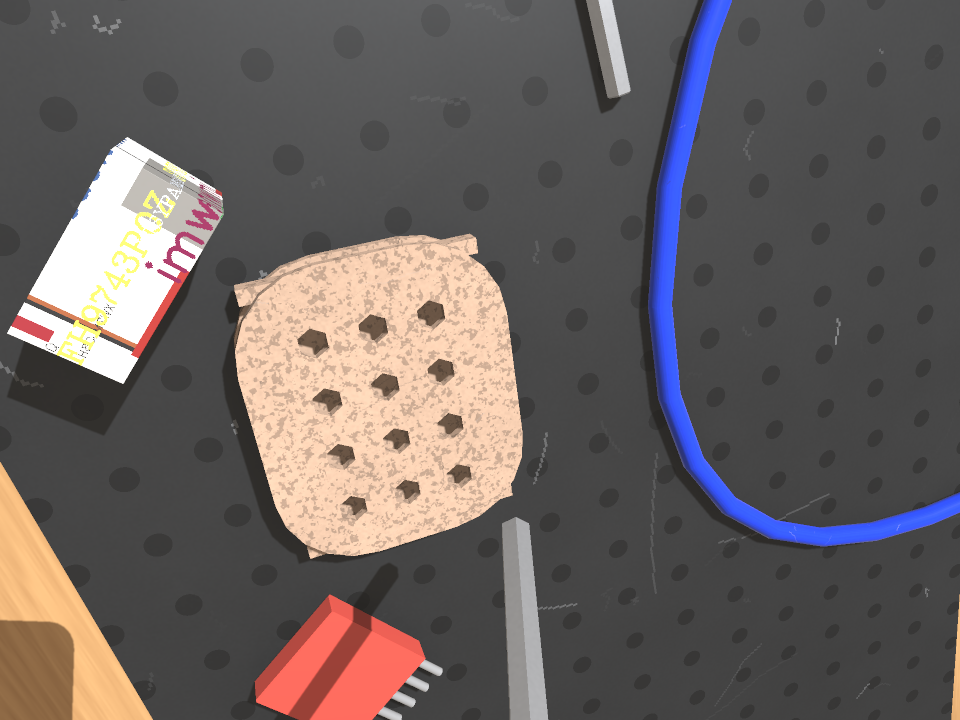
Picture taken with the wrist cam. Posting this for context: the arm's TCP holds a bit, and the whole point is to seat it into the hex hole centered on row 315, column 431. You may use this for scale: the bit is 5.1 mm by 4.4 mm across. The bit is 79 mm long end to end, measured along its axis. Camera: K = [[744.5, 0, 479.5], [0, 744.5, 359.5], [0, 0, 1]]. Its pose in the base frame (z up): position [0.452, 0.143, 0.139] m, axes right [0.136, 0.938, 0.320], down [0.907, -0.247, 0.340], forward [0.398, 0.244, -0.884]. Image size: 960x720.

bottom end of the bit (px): [515, 528]
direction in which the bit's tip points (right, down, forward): [0.00, -0.41, 0.91]
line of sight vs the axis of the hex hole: 23 degrees
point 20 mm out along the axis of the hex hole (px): [462, 349]
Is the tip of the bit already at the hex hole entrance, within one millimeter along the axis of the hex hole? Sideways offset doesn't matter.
no
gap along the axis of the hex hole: 33.3 mm
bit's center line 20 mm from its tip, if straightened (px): [566, 605]
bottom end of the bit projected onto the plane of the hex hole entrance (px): [456, 440]
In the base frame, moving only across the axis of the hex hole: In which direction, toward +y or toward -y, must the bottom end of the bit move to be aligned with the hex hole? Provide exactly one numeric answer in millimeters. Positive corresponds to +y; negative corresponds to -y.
-0.7
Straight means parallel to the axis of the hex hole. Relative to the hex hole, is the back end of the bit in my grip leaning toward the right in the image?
No
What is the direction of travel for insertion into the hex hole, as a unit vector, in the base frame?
[0.00, 0.00, -1.00]
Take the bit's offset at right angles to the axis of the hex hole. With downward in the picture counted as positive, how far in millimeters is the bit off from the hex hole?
+27.4 mm
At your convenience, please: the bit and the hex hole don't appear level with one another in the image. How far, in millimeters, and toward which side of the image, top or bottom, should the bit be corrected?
Toward the top, 27.4 mm
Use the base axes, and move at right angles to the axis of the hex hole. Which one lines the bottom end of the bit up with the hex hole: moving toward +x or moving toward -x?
-x
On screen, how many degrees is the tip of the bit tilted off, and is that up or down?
3°, up
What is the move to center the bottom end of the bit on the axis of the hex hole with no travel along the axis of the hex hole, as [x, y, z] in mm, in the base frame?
[-27.8, -0.7, 0.0]
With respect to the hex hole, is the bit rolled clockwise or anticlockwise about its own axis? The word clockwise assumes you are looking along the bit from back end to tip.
clockwise
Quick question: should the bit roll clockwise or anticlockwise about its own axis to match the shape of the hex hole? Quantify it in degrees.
anticlockwise, 8 degrees
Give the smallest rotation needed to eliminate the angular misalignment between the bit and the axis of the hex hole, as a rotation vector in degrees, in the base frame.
[-19, -1, 0]
